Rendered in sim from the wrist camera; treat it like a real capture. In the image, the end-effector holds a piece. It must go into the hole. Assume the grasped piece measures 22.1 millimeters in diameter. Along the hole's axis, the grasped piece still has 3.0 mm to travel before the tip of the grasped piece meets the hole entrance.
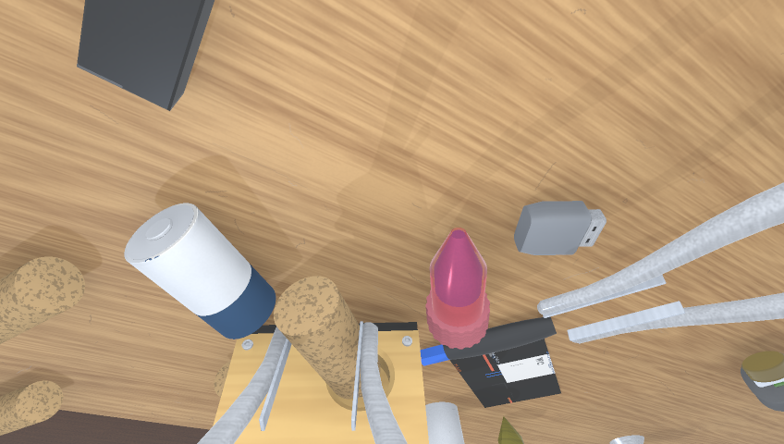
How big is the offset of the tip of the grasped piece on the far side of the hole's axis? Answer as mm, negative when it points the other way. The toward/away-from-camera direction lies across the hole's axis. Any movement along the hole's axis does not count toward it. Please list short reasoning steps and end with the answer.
Tip at [354, 371], hole at [360, 374]
Gap along the axis ≈ 3.0 mm
Pushed straight in, it lands at [355, 374]
Its miss has a component of 0.9 px away from the camera
Scale that way ≈ 2.35 px/mm
Offset = 0.9 / 2.35 = 0.4 mm
Answer: +0.4
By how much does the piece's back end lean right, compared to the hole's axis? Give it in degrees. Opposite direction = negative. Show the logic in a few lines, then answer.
Tip at [354, 371]
50 mm back along its center line: [307, 306]
If it were straight, that would be at [347, 302]
The difference has a component of 40.7 px left
At about 3.16 px/mm, that's 40.7 / 3.16 = 12.9 mm
Its back end leans asin(12.9 / 50) = 15° that way, so its tip points right
Answer: -15
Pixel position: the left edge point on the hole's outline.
[330, 379]
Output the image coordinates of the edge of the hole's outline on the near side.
[363, 405]
